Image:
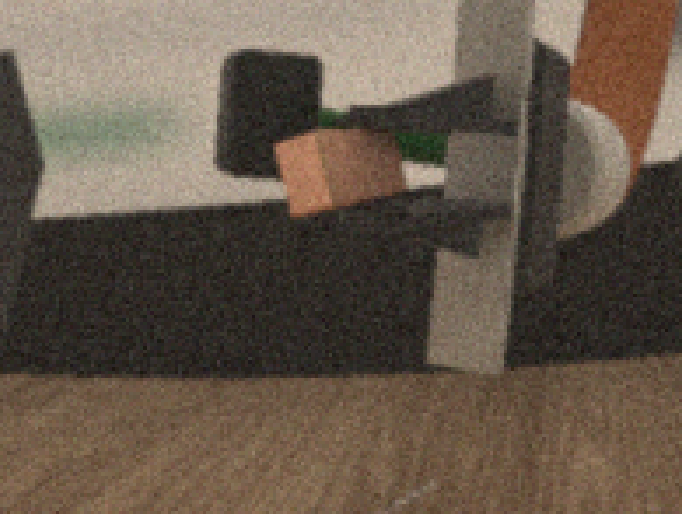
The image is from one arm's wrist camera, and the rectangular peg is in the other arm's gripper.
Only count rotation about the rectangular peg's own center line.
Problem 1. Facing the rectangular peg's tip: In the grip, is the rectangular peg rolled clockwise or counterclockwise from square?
Counterclockwise

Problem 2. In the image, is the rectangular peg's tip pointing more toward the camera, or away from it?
Toward

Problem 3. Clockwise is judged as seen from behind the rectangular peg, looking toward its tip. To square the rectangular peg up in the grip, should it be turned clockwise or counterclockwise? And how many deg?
Counterclockwise, 20°

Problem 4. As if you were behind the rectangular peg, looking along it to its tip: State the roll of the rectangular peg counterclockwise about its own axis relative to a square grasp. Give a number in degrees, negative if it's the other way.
-20

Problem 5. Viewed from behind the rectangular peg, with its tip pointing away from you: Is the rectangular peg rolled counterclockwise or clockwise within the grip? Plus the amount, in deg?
Clockwise, 20°
